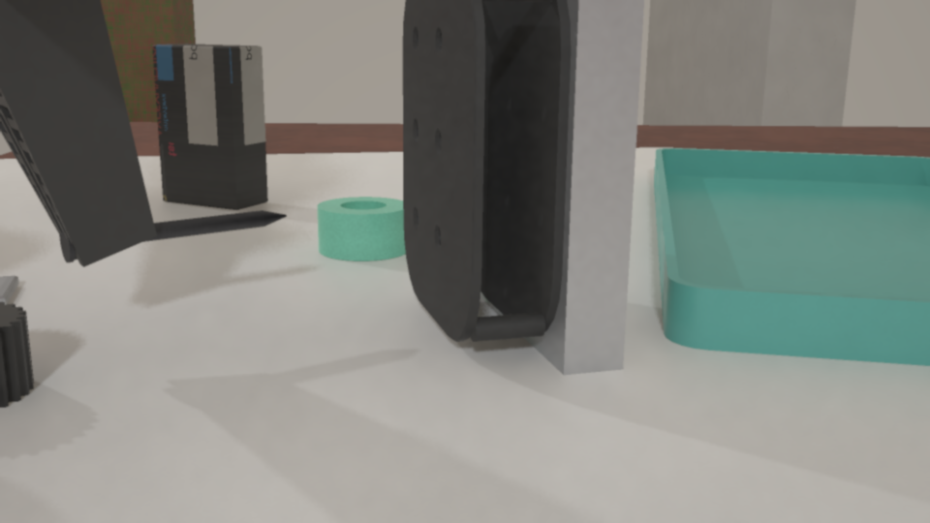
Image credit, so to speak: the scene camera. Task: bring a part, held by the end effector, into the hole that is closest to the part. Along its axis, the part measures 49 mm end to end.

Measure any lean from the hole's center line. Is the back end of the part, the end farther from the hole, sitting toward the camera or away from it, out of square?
Toward the camera

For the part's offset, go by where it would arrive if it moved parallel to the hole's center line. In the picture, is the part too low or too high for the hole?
It's too high in the picture.

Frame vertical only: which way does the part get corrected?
Toward the bottom

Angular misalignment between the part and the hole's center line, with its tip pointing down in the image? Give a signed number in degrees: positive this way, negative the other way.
-4

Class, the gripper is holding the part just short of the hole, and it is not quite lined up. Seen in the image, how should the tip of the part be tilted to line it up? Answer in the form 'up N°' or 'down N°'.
down 4°

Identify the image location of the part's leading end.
(286, 215)

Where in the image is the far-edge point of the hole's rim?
(413, 217)

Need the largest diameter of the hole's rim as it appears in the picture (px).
17

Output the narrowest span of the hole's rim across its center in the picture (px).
4

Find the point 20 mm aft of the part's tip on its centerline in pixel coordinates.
(202, 225)

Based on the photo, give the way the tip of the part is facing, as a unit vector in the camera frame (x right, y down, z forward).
[0.82, -0.14, 0.56]

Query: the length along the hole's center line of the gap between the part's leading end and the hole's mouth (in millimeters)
30.3

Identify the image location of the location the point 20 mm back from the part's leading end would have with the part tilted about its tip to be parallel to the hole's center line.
(197, 219)

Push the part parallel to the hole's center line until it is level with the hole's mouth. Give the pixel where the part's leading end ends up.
(413, 210)
